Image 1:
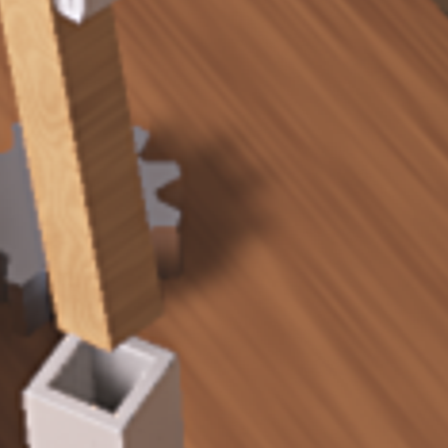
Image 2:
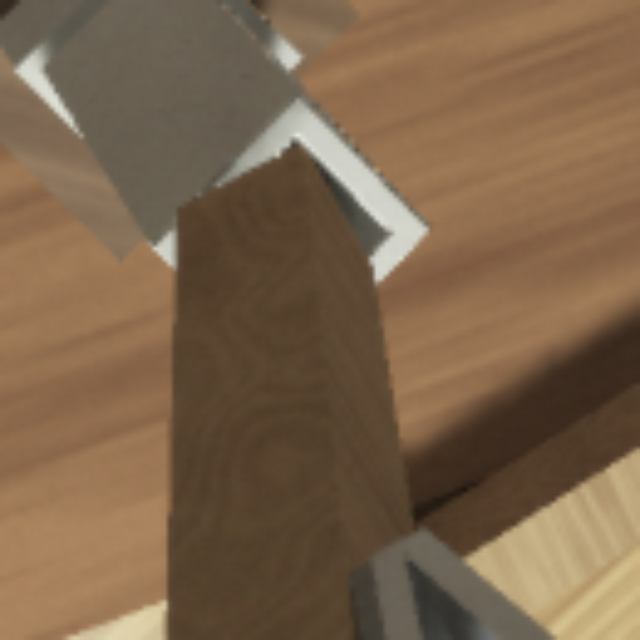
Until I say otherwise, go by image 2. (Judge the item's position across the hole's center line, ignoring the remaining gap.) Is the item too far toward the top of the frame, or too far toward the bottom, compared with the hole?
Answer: Too far toward the top
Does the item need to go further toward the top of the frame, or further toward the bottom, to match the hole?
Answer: Further toward the bottom
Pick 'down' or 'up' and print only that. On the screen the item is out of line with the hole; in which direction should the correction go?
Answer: down
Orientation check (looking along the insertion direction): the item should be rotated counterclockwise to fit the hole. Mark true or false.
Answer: True
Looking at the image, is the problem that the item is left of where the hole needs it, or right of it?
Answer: It's left of it.
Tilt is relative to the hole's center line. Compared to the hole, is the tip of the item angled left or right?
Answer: Right.
